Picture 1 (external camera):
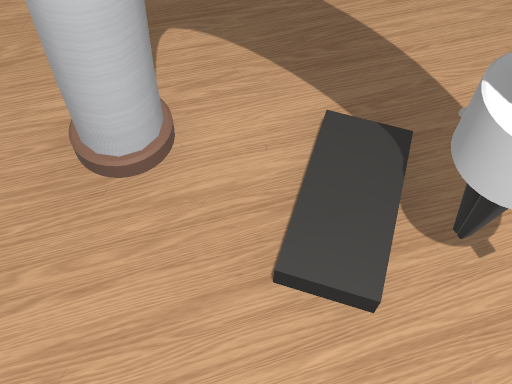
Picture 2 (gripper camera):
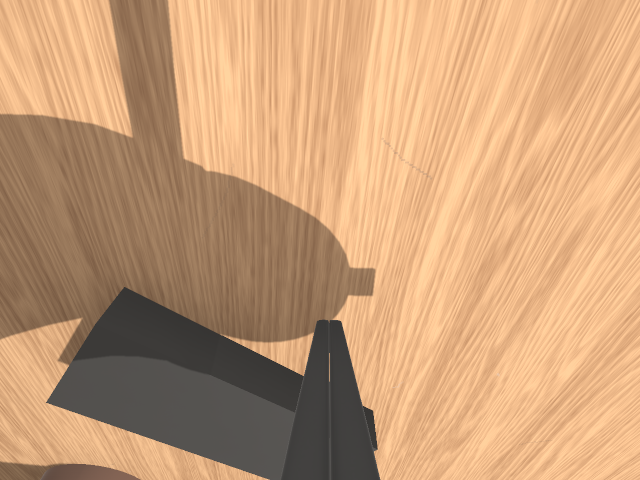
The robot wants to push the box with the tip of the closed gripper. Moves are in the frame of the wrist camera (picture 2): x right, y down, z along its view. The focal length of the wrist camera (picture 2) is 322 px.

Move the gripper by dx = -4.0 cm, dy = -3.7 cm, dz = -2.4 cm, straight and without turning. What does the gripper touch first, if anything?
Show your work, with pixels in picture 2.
Path of the gripper's tip: (328, 326) to (225, 245)
Height above the table: 1.3 cm to 1.3 cm
Nothing is in the way.
Answer: Nothing
